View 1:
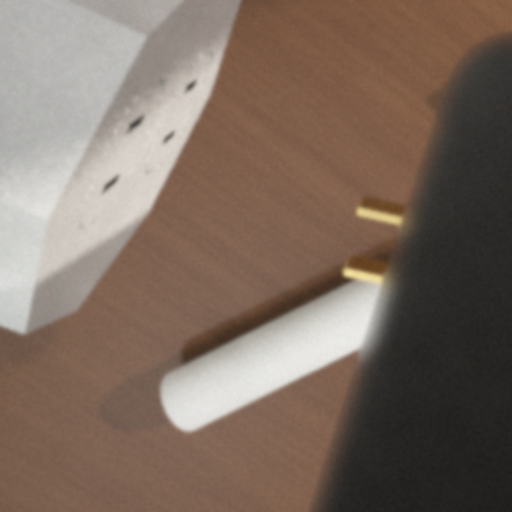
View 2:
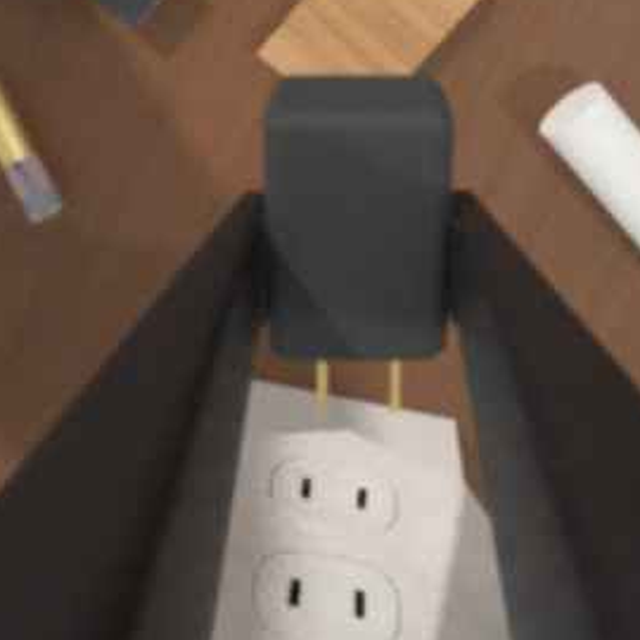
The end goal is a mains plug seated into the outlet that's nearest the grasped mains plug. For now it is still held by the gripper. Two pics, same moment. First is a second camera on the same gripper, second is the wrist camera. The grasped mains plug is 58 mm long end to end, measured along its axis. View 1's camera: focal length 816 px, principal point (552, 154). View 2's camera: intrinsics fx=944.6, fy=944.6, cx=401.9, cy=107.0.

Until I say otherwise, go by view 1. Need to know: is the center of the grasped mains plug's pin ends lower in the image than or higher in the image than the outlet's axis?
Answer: higher

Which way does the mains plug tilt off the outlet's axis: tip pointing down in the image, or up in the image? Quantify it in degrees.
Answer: 11° down

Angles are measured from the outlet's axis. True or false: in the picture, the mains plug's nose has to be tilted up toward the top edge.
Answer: True

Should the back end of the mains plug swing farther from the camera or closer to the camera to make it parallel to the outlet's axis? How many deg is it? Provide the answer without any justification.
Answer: 8° farther

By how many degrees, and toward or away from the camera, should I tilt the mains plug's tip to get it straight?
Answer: 8 degrees, toward the camera.

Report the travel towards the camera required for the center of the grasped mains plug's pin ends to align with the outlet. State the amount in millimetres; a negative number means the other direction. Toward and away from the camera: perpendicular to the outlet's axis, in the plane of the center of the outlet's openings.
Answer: -3

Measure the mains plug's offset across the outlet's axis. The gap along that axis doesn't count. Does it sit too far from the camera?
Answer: No.
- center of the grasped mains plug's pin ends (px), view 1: (352, 234)
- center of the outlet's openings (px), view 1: (123, 153)
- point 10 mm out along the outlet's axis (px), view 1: (177, 177)
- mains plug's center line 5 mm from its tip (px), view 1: (378, 240)
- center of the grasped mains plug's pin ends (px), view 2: (358, 404)
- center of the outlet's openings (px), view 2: (327, 598)
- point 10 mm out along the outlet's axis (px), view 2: (338, 555)
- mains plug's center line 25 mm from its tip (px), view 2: (358, 279)
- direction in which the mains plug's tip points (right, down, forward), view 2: [-0.01, 0.95, 0.31]
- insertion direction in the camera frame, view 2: [-0.24, 0.94, 0.25]
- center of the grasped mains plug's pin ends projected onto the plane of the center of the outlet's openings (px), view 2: (307, 599)
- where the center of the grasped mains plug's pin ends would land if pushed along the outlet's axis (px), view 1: (128, 137)
